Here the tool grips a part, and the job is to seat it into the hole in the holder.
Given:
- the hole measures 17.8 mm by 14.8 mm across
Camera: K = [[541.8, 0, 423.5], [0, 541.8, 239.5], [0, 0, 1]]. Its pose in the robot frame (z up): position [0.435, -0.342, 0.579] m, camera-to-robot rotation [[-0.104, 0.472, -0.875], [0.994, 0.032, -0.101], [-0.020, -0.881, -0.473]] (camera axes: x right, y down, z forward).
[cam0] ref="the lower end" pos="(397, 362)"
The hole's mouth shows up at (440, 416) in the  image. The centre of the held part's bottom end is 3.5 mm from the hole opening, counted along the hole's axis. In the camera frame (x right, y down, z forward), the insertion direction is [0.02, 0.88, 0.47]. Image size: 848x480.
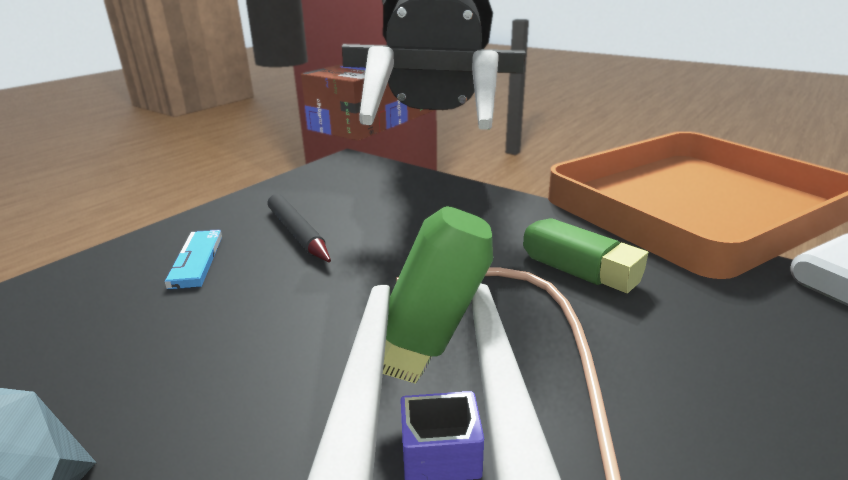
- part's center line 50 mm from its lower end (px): (461, 233)
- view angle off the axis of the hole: 44°
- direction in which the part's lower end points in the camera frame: [-0.37, 0.81, 0.45]
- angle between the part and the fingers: 89°
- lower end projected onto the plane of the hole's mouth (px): (398, 370)
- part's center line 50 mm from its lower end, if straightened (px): (390, 221)

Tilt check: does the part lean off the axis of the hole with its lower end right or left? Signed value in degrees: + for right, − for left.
-23

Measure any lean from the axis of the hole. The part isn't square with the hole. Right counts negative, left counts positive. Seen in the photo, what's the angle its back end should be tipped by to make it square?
23°

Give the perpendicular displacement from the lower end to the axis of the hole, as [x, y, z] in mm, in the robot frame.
[18.1, 15.0, 0.0]

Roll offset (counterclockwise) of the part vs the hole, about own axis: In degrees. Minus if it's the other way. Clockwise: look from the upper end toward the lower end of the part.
-4

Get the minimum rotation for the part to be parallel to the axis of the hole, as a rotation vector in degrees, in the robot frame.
[23, 2, 0]

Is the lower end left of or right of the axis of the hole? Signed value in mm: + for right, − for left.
-12

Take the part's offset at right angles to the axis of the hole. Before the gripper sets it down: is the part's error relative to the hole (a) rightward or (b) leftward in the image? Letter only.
b

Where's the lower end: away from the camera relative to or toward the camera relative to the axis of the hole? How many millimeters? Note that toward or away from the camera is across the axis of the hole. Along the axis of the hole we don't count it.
away, 20 mm

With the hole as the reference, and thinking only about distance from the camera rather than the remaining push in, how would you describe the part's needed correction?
Closer to the camera

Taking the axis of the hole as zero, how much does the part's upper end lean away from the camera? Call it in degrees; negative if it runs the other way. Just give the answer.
-1

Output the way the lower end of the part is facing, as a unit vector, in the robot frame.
[0.03, -0.39, -0.92]
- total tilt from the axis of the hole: 23°
